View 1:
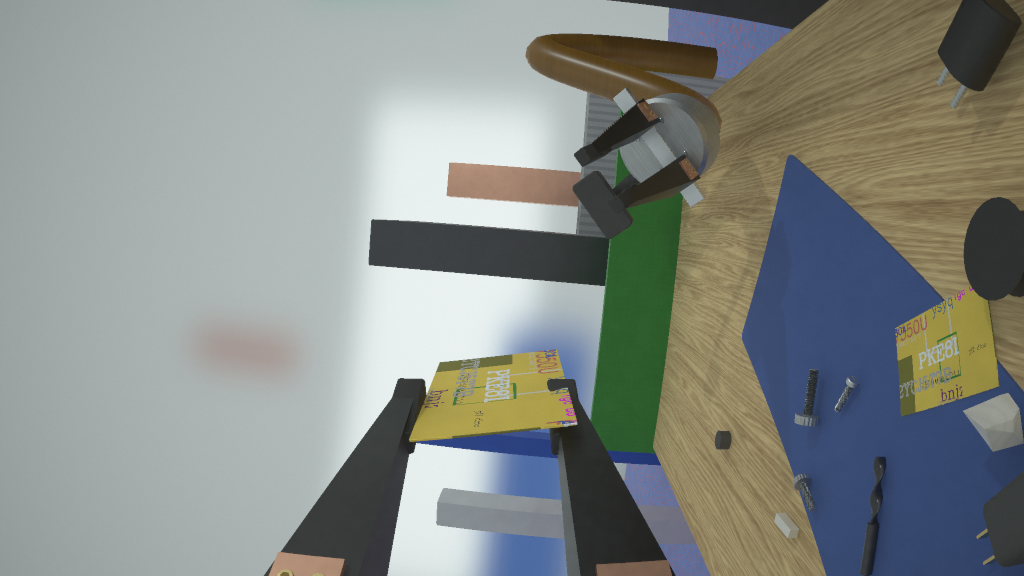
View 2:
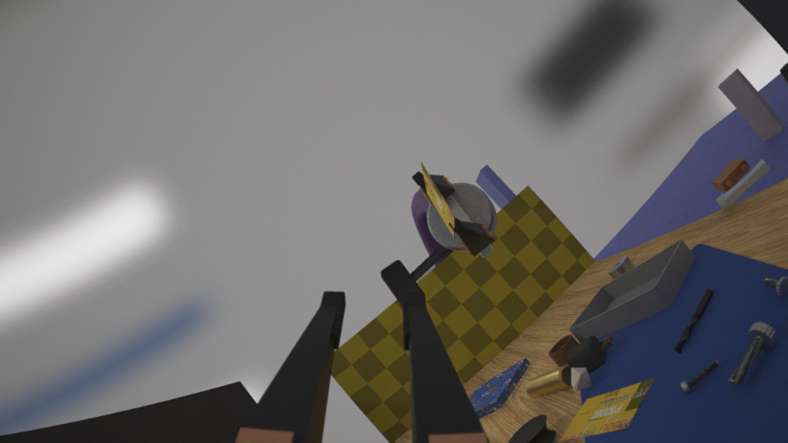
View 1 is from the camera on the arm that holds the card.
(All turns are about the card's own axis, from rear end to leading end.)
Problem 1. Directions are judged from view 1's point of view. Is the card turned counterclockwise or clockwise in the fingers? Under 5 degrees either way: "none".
counterclockwise
